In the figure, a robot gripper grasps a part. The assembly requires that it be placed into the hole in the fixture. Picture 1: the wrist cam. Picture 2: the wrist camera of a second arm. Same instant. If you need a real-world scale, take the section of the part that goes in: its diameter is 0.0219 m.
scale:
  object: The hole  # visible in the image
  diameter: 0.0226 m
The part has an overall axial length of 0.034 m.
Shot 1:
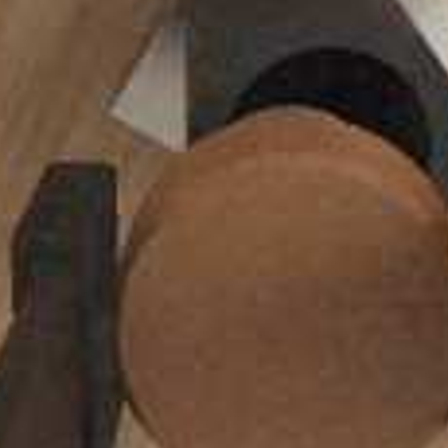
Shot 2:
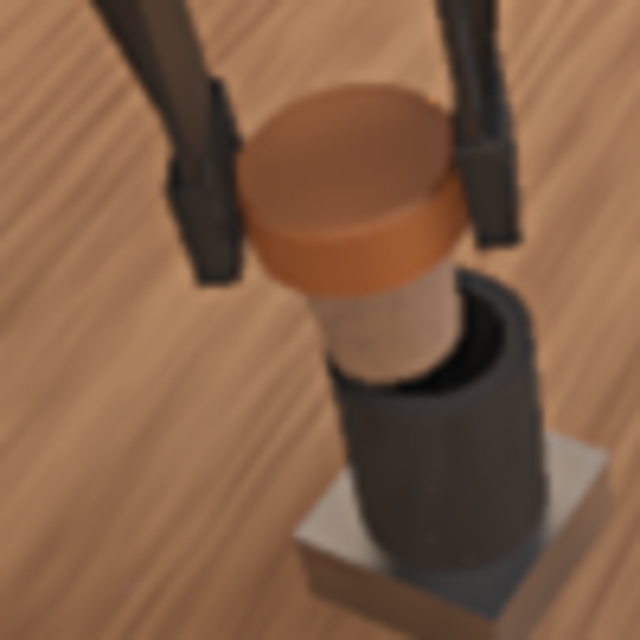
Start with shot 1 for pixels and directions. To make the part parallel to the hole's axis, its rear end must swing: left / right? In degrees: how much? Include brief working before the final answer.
Tip at [290, 194]
30 mm back along its center line: [292, 317]
If it were straight, that would be at [316, 316]
The difference has a component of 23.6 px left
At about 11.88 px/mm, that's 23.6 / 11.88 = 2.0 mm
Its rear end leans asin(2.0 / 30) = 4° that way, so its tip points right
Answer: right, 4°
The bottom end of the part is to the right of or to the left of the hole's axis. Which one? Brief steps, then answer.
Tip at [290, 194], hole at [328, 148]
Gap along the axis ≈ 5.5 mm
Pushed straight in, it lands at [286, 177]
Its miss has a component of 48.2 px left
Scale that way ≈ 9.27 px/mm
Offset = 48.2 / 9.27 = 5.2 mm
Answer: left
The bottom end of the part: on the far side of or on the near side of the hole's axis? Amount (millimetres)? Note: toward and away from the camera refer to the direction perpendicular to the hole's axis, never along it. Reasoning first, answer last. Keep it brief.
Shot 1: tip at [290, 194], hole at [328, 148]
Shot 2: tip at [392, 330], hole at [428, 339]
Let g be the gap along the axis, d the offset away from shot 1's camera, and s the offset to the right in shot 1
s ≈ -5.2 mm
In shot 1 it looks 3.3 mm out along the axis: 0.32 g + 0.95 d + 0.05 s = 3.3
In shot 2 it looks 2.1 mm out along the axis: 0.7 g - 0.71 d + 0.1 s = 2.1
Solving: g = 5.6 mm, d = 1.9 mm
Answer: far side, 1.9 mm
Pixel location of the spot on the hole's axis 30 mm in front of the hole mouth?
[363, 255]
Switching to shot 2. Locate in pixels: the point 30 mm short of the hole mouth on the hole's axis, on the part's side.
[405, 184]
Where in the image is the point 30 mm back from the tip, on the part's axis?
[349, 173]
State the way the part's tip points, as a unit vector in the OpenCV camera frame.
[0.15, 0.70, 0.70]
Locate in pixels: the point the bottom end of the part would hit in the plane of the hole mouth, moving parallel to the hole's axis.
[397, 356]
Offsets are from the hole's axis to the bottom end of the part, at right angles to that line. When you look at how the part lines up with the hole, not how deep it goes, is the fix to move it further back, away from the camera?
Yes
